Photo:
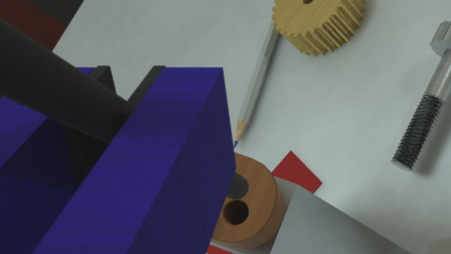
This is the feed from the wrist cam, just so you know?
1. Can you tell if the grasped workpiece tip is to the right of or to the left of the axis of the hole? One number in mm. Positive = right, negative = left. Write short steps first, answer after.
Tip at (236, 187), hole at (236, 212)
Gap along the axis ≈ 18.6 mm
Pushed straight in, it lands at (247, 198)
Its miss has a component of 9.9 px right
Scale that way ≈ 3.36 px/mm
Offset = 9.9 / 3.36 = 2.9 mm
Answer: 2.9
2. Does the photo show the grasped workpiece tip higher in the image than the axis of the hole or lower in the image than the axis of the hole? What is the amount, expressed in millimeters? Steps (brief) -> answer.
Tip at (236, 187), hole at (236, 212)
Gap along the axis ≈ 18.6 mm
Pushed straight in, it lands at (247, 198)
Its miss has a component of 13.5 px toward the top of the picture
Scale that way ≈ 3.37 px/mm
Offset = 13.5 / 3.37 = 4.0 mm
Answer: Higher, 4.0 mm
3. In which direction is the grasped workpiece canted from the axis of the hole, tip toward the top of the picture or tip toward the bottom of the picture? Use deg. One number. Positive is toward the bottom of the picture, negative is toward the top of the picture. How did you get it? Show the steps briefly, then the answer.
Tip at (236, 187)
50 mm back along its center line: (177, 154)
If it were straight, that would be at (191, 139)
The difference has a component of 15.6 px toward the bottom of the picture
At about 5.1 px/mm, that's 15.6 / 5.1 = 3.1 mm
Its rear end leans asin(3.1 / 50) = 4° that way, so its tip points toward the top of the picture
Answer: -4
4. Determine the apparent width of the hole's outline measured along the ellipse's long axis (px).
26 px
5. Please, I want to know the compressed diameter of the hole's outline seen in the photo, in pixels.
24 px
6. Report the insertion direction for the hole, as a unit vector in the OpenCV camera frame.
[-0.05, 0.35, 0.94]
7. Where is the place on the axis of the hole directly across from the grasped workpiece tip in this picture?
(224, 202)
